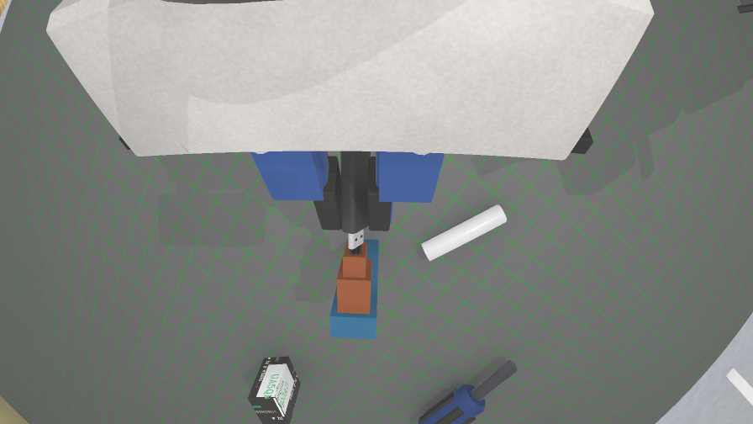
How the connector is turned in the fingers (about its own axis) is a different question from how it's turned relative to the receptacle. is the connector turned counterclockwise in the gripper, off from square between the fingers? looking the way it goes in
no

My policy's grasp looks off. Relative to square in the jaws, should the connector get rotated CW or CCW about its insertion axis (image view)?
CCW

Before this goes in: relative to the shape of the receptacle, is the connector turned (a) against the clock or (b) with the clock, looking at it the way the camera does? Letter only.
b

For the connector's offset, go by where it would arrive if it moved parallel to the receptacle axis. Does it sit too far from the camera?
Yes.

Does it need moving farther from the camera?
No.

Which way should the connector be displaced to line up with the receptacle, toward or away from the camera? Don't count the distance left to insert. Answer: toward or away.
toward
